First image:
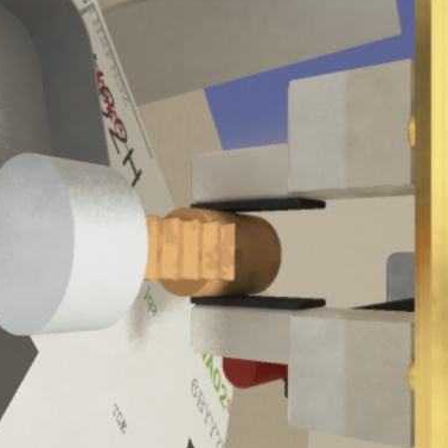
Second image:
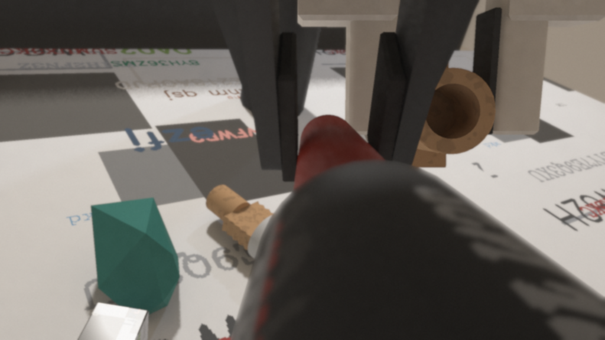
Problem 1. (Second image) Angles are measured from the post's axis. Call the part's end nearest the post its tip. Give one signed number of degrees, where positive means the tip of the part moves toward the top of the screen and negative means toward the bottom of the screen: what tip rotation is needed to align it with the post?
-5.6

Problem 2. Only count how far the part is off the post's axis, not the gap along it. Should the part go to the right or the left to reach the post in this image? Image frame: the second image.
The left

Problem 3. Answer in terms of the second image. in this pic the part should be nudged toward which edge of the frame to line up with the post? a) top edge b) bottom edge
b

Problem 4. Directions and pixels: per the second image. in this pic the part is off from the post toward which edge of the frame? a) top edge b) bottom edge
a

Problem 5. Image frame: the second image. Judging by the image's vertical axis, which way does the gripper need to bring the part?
Down
